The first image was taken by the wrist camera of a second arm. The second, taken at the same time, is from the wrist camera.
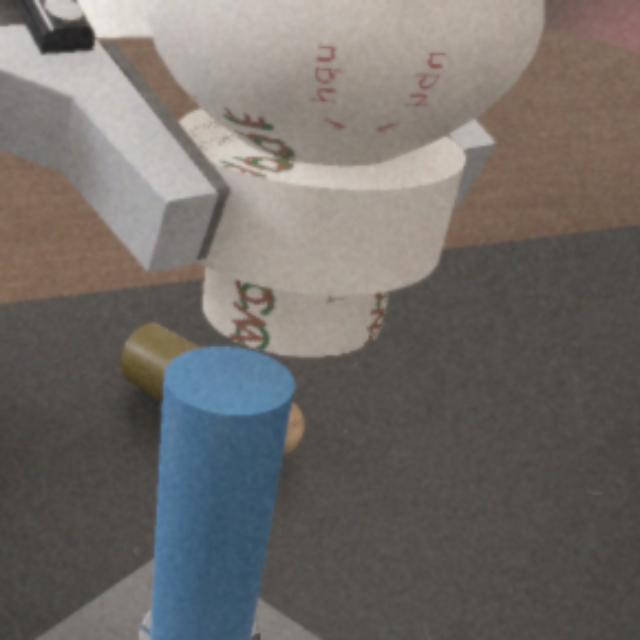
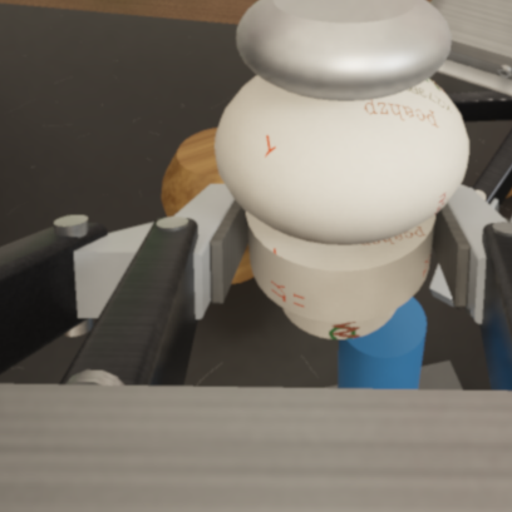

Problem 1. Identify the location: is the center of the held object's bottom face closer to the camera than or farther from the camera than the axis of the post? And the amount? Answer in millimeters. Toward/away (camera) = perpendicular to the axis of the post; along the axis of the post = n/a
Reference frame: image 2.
0 mm
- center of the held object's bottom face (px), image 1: (291, 313)
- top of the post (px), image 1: (229, 378)
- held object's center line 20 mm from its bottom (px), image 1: (314, 170)
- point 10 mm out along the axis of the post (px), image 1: (236, 316)
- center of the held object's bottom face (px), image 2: (339, 288)
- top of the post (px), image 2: (382, 318)
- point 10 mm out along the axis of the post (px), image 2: (385, 286)
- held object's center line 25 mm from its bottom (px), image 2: (341, 195)
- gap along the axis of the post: 9 mm
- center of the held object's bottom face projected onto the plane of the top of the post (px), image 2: (339, 315)
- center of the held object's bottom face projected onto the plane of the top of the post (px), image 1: (283, 365)

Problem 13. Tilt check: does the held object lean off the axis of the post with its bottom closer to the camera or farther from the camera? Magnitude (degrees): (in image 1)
0°

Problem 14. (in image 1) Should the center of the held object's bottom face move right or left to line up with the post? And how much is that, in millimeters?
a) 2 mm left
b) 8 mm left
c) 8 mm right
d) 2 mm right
b
